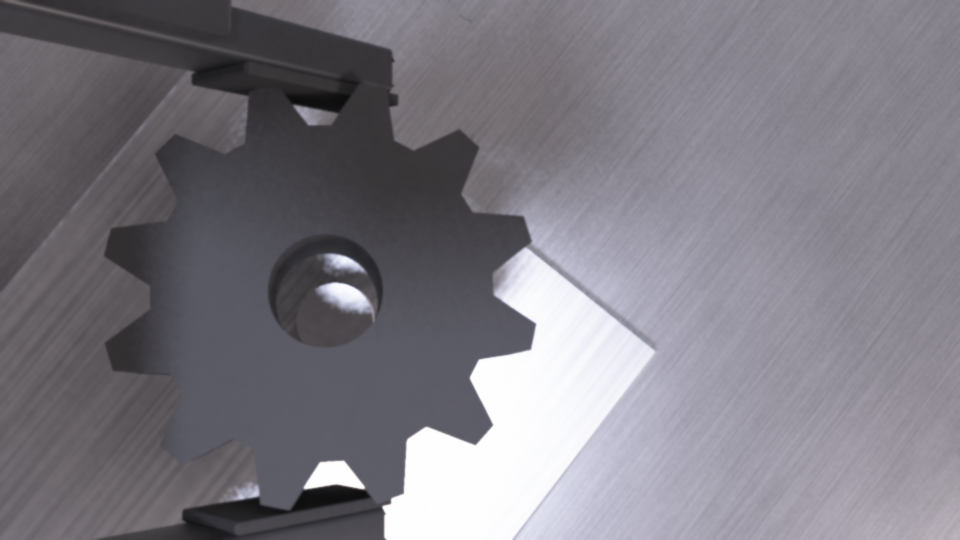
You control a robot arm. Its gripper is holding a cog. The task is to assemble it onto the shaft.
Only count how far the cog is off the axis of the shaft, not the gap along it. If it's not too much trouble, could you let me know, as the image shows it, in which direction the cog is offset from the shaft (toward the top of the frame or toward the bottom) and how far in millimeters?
Toward the top of the frame, 3 mm
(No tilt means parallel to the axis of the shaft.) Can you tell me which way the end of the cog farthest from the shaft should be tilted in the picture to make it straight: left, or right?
Left
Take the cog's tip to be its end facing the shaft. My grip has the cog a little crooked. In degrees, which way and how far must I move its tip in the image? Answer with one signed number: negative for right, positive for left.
-2°
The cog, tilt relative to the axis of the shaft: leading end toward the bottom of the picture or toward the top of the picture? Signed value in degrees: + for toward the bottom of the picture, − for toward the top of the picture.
5
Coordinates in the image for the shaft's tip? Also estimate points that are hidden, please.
(334, 321)
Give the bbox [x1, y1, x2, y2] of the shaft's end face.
[296, 283, 373, 359]
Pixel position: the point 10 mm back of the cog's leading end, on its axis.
(326, 296)
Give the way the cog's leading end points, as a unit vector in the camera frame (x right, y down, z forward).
[-0.14, 0.12, 0.98]
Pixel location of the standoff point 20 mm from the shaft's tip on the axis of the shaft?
(328, 325)
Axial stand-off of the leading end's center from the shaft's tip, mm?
Can't tell exactly from nearly end-on: probably 19 to 36 mm. A look from the side would help.
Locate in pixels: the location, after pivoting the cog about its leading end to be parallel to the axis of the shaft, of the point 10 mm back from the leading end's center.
(323, 304)
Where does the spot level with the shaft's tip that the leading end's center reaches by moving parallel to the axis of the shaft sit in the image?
(335, 302)
